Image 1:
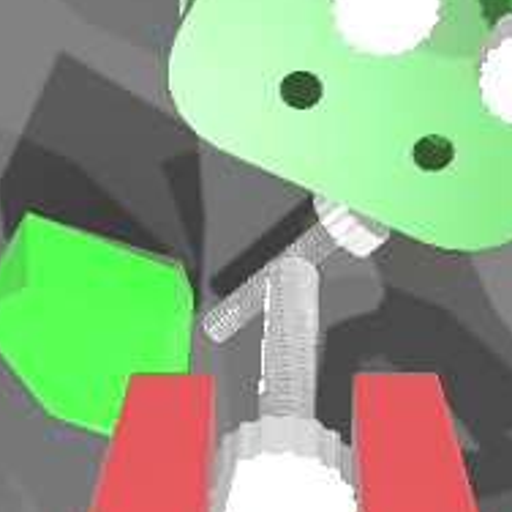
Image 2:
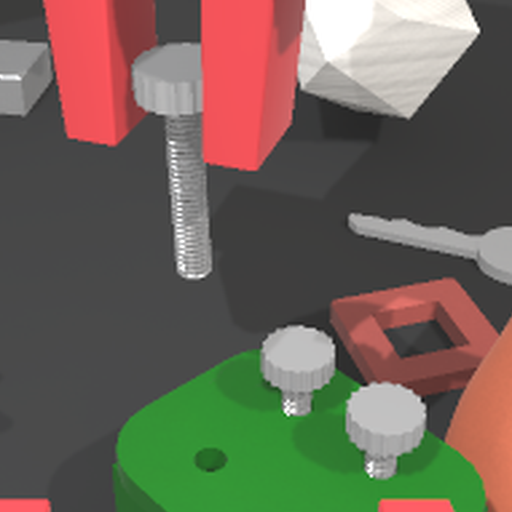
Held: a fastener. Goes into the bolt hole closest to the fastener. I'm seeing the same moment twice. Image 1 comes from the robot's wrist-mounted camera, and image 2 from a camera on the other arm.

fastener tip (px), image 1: (292, 275)
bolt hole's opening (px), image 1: (301, 90)
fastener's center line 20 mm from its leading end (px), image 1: (286, 411)
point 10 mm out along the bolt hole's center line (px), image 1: (302, 129)
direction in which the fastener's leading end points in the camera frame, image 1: [0.03, -0.48, 0.88]
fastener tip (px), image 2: (194, 269)
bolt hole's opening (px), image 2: (210, 459)
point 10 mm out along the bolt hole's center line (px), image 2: (209, 413)
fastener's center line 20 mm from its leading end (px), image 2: (185, 144)
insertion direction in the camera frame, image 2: [0.02, 0.80, 0.59]
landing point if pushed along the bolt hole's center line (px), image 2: (201, 461)
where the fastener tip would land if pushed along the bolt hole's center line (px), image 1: (290, 96)
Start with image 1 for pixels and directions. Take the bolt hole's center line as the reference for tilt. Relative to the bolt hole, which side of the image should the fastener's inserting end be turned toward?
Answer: Left
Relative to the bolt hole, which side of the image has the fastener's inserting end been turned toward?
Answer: Right
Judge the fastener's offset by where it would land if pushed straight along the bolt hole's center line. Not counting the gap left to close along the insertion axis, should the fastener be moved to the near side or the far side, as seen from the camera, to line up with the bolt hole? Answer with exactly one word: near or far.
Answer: near
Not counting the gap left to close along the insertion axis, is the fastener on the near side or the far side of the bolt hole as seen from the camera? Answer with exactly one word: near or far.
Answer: far
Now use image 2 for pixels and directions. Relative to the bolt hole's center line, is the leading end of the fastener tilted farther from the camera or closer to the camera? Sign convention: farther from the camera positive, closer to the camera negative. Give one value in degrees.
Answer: -1
